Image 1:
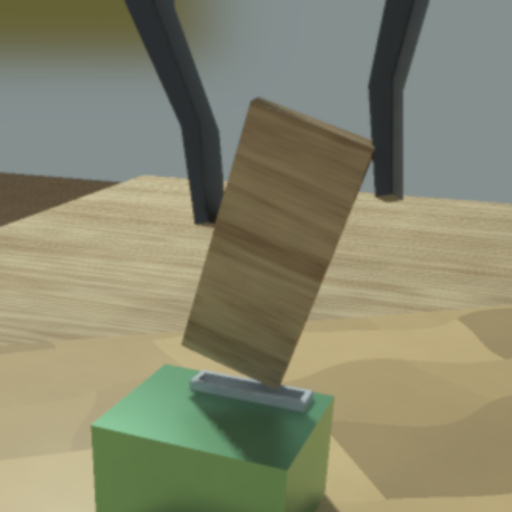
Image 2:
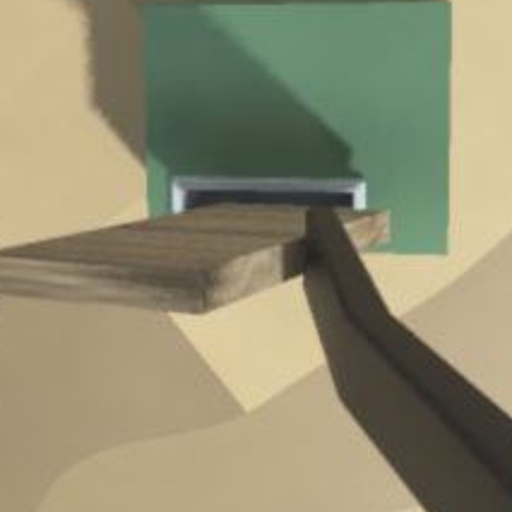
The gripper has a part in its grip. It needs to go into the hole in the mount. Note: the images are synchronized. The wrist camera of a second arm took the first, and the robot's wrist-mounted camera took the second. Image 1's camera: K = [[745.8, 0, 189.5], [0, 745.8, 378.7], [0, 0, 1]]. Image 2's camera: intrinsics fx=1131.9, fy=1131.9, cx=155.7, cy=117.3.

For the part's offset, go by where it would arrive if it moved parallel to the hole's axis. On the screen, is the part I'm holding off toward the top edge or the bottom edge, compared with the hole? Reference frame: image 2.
bottom
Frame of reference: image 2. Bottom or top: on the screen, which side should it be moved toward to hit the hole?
top
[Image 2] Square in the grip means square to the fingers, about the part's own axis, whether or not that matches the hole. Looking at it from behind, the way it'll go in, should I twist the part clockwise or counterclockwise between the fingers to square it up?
counterclockwise
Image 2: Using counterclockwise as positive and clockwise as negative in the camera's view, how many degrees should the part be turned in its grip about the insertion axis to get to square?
+2°
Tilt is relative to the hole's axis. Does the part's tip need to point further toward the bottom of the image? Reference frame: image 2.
No
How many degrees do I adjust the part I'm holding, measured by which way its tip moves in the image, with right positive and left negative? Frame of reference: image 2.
-18°
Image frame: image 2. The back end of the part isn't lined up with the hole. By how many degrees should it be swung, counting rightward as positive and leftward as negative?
+18°
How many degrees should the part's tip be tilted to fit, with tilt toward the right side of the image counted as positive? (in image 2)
-18°
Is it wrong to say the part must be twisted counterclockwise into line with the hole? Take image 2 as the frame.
Yes
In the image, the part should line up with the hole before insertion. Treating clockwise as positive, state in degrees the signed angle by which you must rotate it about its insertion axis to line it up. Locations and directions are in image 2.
+2°
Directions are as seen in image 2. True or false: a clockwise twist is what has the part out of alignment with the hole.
False
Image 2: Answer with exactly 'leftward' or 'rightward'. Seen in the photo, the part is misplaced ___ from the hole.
rightward
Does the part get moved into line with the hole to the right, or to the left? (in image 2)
left
